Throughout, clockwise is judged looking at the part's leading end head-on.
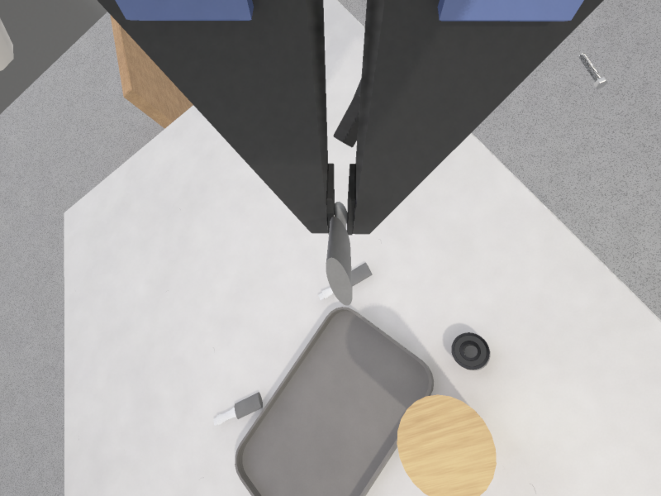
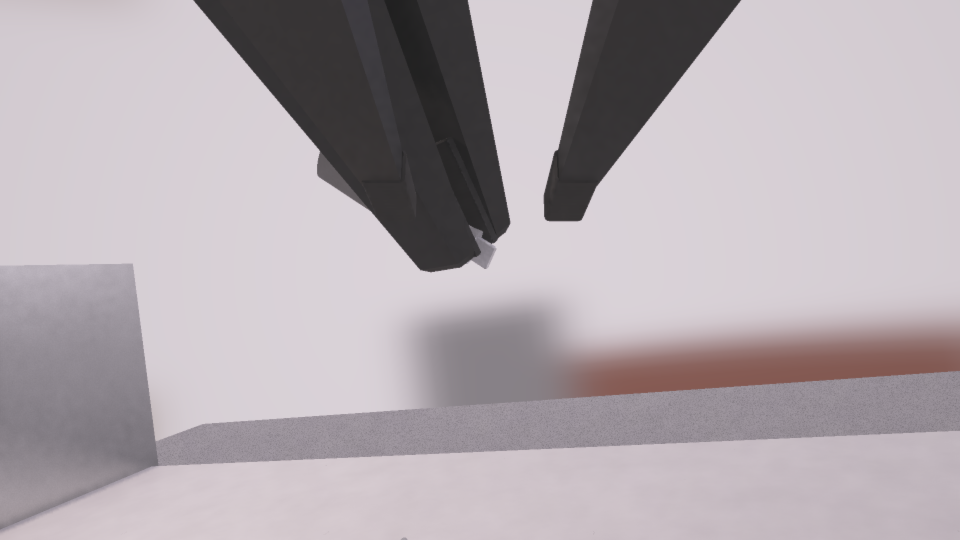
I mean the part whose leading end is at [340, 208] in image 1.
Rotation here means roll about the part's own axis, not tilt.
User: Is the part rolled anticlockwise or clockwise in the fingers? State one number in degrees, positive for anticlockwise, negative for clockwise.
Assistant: -19
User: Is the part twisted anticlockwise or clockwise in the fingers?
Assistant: Clockwise
